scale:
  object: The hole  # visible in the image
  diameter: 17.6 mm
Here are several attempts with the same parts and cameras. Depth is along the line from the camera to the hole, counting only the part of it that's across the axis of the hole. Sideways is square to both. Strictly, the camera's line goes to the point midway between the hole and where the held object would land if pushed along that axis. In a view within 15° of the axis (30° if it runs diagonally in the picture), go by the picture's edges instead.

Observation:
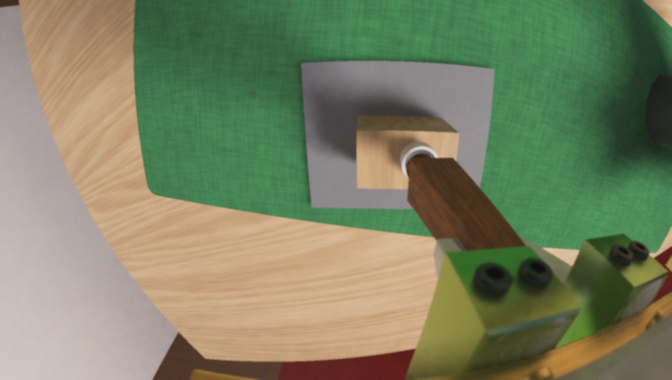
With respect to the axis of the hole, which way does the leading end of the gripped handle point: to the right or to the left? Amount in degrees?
7 degrees left

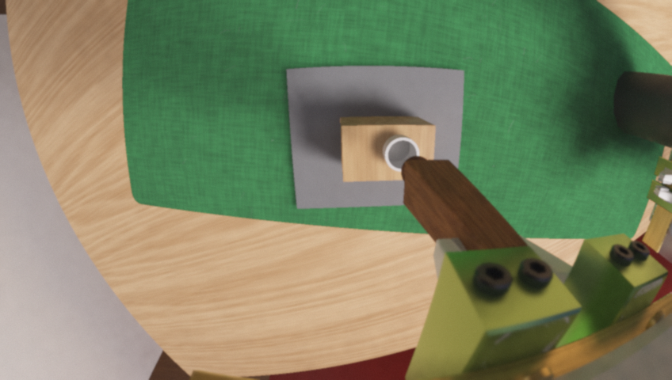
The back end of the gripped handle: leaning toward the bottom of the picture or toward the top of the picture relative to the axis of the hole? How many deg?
0 degrees
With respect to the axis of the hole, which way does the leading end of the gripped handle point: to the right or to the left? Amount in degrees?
2 degrees left
